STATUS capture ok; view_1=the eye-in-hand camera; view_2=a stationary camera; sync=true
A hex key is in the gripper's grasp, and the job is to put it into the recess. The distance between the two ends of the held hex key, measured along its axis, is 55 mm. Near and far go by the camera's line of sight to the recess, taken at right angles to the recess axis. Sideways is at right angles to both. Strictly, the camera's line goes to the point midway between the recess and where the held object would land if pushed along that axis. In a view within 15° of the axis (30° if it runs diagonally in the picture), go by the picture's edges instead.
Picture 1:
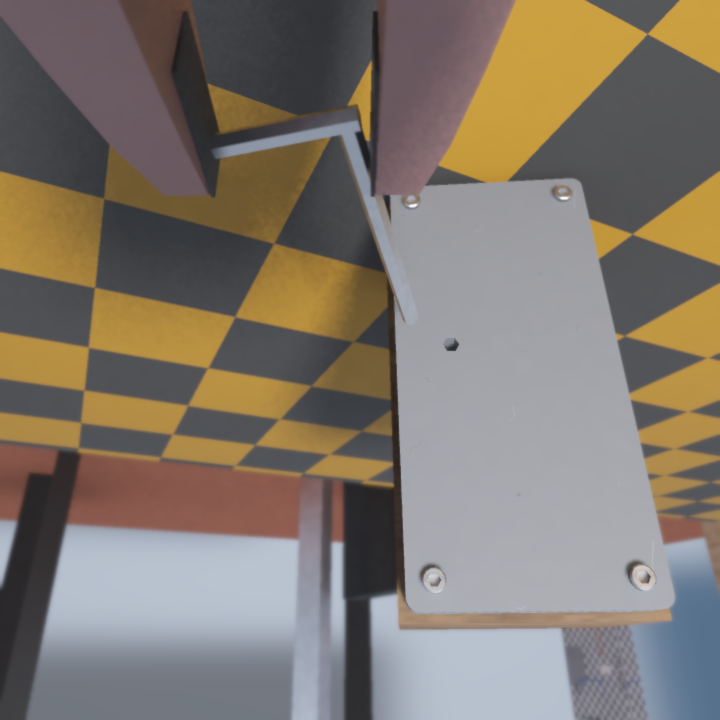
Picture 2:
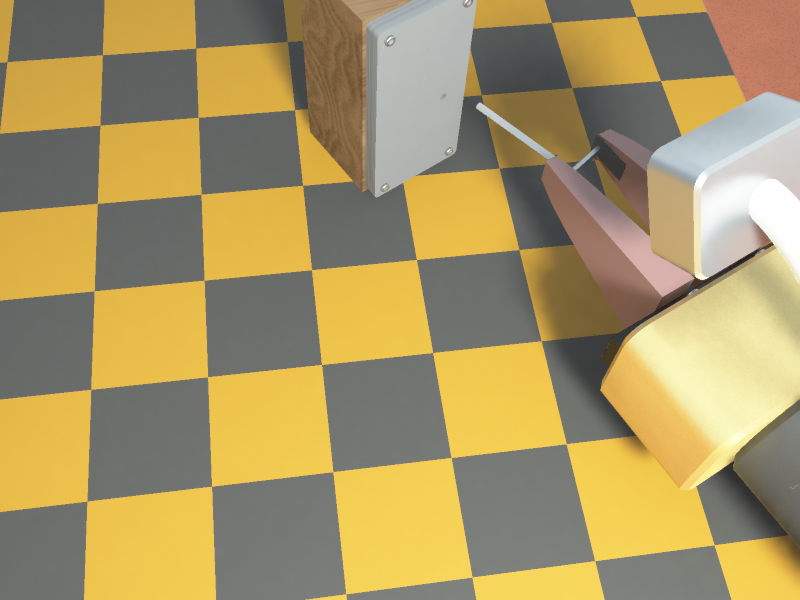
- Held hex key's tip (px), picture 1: (410, 318)
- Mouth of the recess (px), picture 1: (451, 344)
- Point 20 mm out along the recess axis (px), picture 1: (458, 297)
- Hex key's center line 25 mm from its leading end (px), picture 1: (388, 248)
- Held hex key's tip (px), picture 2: (478, 105)
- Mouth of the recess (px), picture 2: (443, 96)
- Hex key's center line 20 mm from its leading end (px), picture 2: (512, 129)
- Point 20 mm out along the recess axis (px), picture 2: (471, 124)
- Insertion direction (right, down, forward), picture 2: [-0.59, -0.71, 0.39]
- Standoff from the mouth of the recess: 13 mm
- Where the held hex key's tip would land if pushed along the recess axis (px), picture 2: (459, 87)
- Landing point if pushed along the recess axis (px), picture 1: (410, 347)
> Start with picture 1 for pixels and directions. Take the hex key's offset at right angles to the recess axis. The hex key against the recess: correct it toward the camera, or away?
away
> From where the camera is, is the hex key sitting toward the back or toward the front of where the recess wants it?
front
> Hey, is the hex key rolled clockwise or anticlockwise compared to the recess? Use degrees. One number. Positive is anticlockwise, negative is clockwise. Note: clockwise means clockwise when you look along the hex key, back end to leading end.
0
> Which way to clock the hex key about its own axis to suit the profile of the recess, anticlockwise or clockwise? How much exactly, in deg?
0°
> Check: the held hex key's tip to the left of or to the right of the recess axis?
Left
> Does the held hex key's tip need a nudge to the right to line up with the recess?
Yes
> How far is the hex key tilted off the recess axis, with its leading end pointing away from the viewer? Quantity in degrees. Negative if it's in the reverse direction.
+2
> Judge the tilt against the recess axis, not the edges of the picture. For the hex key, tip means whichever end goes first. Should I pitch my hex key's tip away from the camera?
No.
